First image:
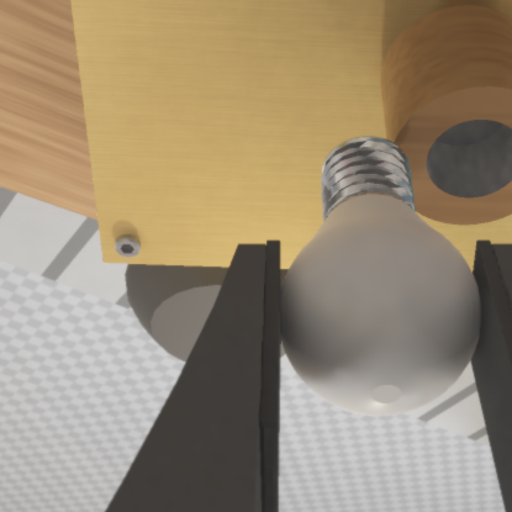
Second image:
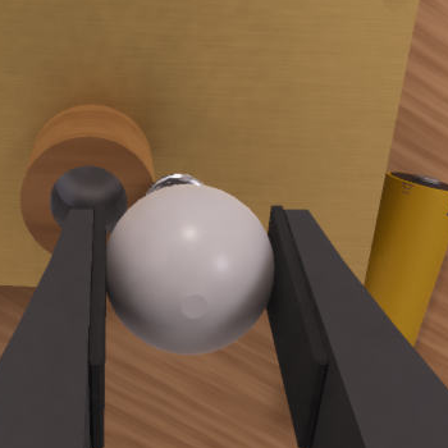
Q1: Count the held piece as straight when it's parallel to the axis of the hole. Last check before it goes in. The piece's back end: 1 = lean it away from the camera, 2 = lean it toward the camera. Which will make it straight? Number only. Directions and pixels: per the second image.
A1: 1
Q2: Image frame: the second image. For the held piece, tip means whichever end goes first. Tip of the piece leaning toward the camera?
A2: No
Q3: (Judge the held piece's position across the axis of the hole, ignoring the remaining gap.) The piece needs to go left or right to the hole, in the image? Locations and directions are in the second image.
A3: Left
